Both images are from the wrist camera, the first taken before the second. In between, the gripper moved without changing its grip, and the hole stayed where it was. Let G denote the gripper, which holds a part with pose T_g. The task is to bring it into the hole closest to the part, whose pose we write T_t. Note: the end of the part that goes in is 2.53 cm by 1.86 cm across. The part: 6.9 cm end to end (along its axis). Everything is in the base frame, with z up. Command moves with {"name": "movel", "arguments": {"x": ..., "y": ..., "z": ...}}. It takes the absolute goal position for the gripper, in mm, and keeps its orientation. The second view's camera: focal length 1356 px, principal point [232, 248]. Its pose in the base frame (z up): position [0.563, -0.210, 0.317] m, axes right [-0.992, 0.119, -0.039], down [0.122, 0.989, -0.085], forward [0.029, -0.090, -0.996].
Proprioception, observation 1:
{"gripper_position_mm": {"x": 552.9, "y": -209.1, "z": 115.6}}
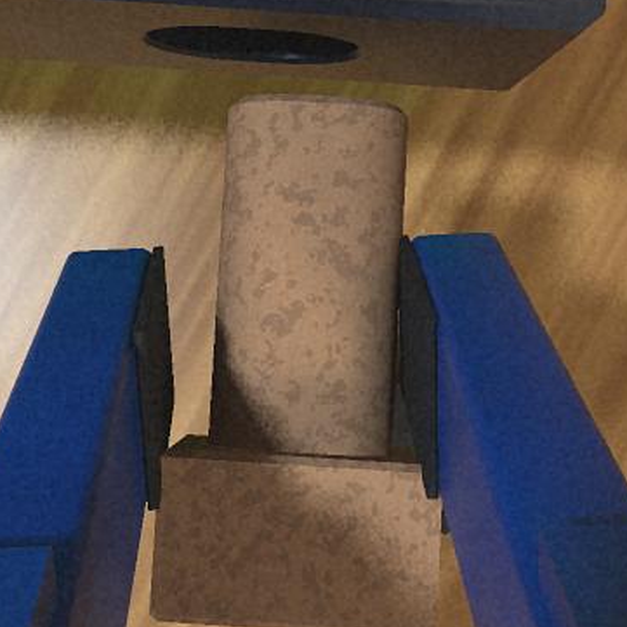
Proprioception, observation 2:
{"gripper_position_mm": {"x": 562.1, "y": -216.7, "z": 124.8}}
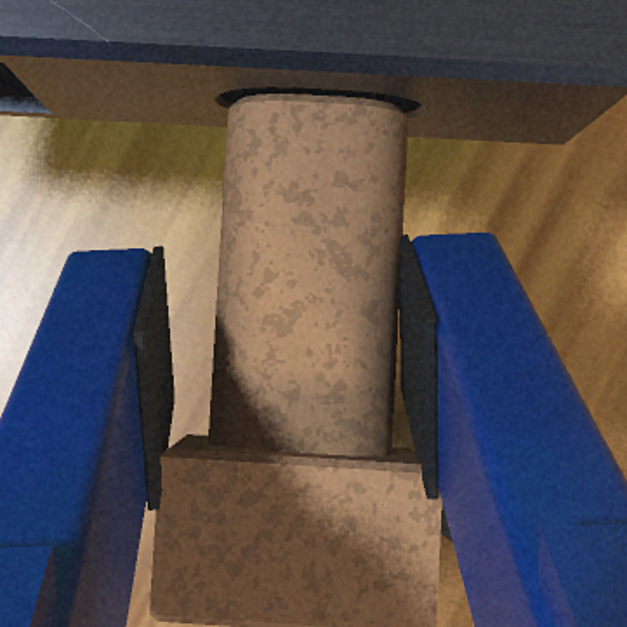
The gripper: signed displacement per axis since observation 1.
{"x": 9.2, "y": -7.6, "z": 9.2}
